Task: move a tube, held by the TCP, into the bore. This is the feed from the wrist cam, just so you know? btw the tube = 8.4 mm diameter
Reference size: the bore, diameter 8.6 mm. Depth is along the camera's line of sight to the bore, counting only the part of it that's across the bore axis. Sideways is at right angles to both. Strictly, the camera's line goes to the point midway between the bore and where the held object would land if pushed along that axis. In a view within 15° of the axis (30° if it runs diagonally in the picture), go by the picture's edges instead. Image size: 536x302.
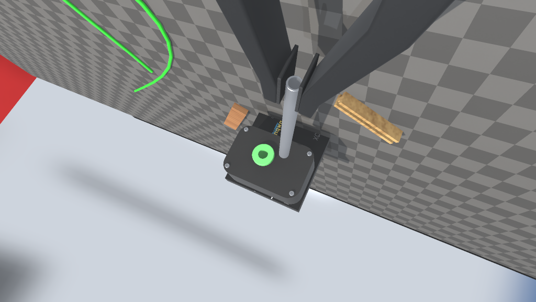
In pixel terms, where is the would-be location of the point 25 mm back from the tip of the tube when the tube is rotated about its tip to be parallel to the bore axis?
(280, 142)

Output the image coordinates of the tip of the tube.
(283, 153)

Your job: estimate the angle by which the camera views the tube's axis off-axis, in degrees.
17

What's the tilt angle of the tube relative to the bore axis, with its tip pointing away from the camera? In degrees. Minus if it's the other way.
7

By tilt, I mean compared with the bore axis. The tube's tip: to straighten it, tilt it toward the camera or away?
Toward, by 7°.

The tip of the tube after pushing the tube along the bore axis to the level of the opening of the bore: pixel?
(284, 156)

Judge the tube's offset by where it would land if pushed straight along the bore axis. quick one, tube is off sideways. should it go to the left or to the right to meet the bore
to the left

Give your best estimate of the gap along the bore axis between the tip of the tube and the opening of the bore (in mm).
7

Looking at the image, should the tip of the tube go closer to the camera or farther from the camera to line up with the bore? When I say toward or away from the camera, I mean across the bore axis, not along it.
Farther

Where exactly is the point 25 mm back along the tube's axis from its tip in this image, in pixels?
(285, 144)

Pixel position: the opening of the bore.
(263, 154)
